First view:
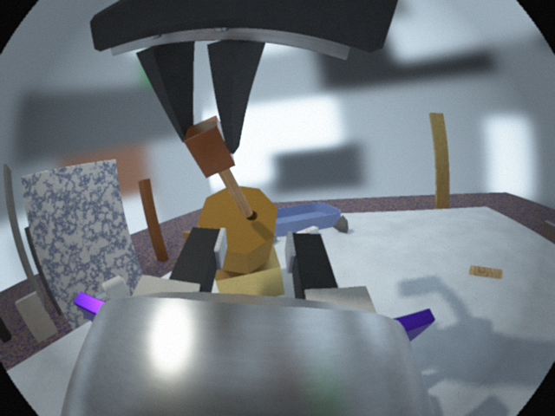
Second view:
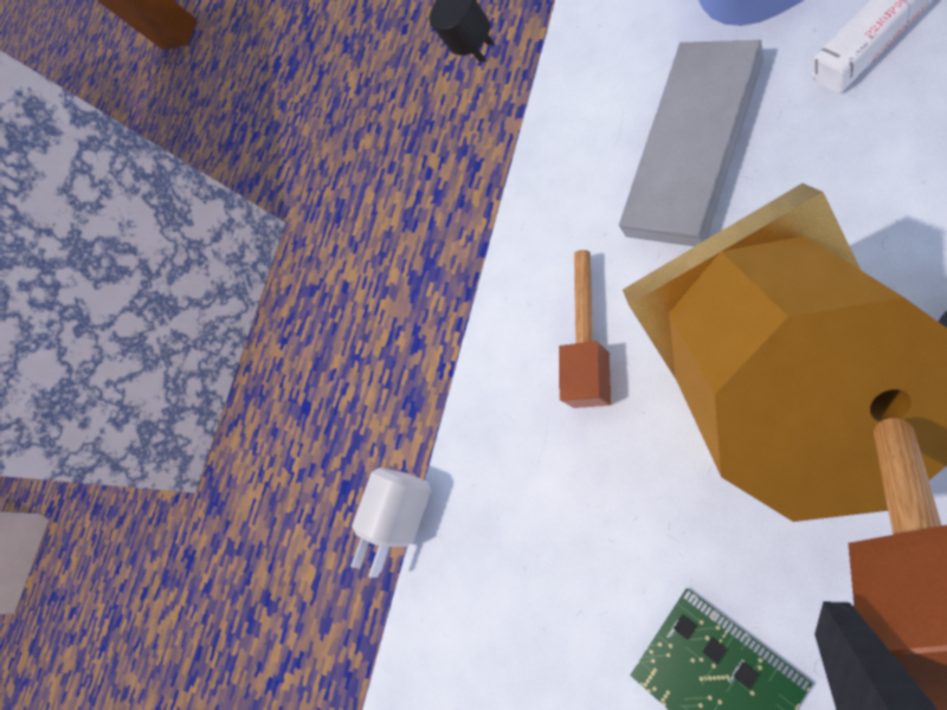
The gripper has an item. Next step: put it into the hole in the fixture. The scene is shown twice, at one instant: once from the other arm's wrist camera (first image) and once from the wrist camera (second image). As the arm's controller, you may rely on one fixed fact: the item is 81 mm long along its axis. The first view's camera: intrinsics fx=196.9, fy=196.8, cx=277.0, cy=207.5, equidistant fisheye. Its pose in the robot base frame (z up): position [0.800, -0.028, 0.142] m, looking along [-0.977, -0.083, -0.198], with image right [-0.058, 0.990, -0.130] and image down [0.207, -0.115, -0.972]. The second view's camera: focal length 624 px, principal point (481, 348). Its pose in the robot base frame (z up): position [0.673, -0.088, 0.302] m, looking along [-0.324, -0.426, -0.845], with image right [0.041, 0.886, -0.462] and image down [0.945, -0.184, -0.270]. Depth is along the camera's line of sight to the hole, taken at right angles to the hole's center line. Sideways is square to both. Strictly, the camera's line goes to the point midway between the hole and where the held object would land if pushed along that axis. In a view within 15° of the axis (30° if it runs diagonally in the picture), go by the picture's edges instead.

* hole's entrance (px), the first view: (251, 215)
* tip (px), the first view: (247, 213)
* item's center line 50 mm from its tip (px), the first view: (221, 167)
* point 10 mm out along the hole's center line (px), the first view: (251, 209)
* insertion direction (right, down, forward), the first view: [-0.12, 0.56, 0.82]
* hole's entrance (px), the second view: (890, 406)
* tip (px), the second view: (893, 433)
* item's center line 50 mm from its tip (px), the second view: (924, 563)
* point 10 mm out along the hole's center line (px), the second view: (911, 425)
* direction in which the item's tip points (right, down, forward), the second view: [0.42, -0.39, 0.82]
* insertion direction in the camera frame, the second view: [0.07, -0.41, 0.91]
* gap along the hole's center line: 7.8 mm
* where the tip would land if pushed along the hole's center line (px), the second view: (878, 417)
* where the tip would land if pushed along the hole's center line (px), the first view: (247, 218)
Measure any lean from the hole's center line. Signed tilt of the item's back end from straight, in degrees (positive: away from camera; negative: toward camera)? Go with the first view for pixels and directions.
+7°
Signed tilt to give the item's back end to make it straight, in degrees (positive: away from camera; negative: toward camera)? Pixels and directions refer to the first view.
-7°
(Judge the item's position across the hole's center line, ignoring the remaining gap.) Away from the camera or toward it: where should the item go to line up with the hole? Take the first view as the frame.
Away from it
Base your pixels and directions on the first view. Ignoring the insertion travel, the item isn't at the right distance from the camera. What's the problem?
It's too close to the camera.
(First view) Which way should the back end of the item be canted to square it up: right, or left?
It should be canted right.
